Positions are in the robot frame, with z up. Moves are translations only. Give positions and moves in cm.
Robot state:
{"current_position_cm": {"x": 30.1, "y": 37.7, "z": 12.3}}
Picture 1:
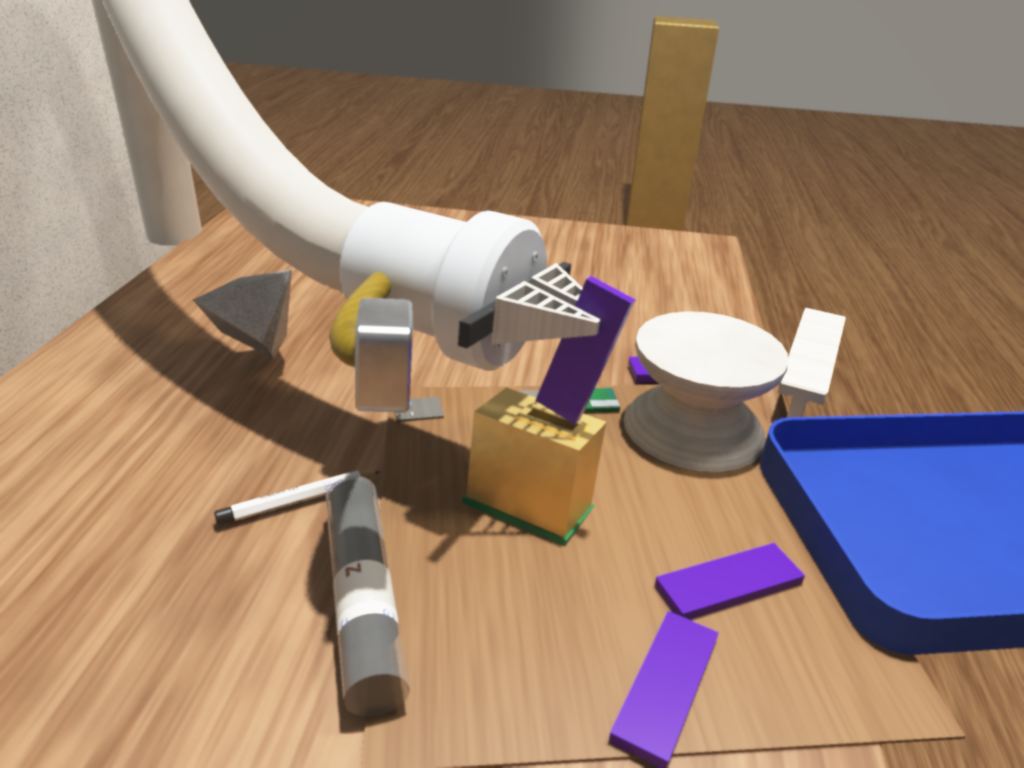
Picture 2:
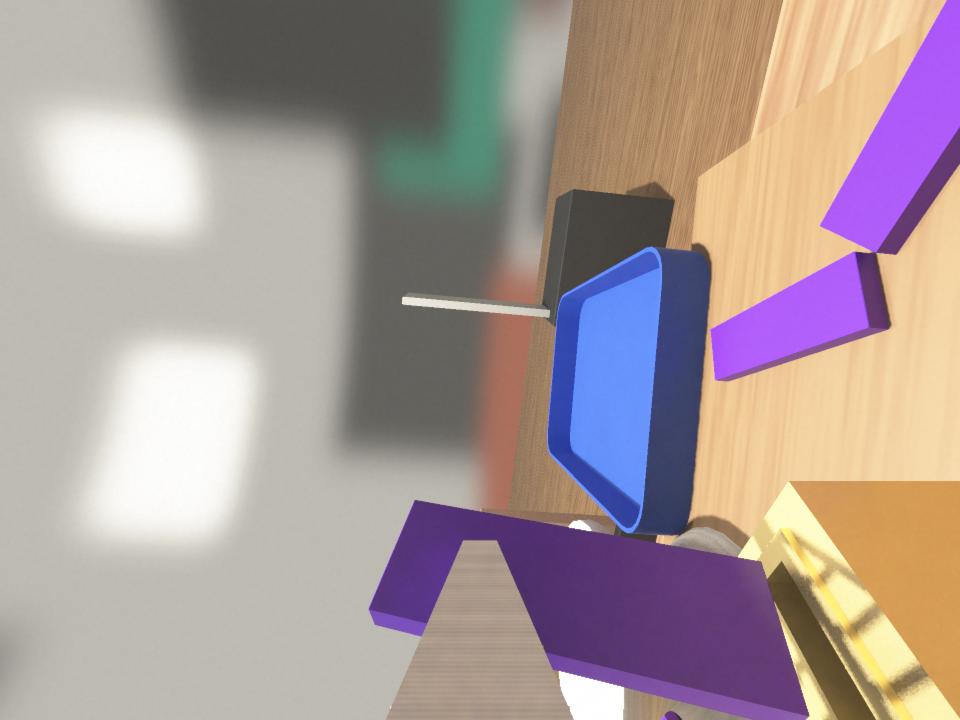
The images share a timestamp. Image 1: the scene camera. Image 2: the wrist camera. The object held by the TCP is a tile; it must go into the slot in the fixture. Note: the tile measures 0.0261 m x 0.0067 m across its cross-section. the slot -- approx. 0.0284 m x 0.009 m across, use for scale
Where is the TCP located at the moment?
{"x": 30.1, "y": 37.7, "z": 12.3}

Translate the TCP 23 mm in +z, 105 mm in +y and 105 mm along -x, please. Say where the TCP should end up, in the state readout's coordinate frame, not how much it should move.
{"x": 19.6, "y": 48.2, "z": 14.6}
